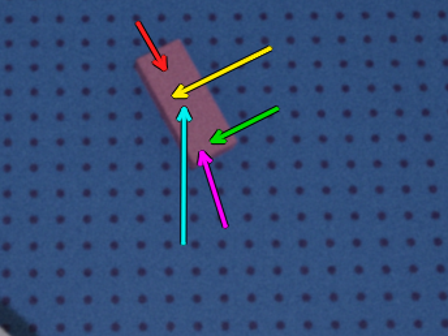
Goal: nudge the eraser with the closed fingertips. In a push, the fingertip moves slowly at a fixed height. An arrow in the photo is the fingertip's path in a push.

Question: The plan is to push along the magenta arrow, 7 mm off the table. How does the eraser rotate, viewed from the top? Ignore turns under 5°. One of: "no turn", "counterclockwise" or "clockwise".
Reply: no turn
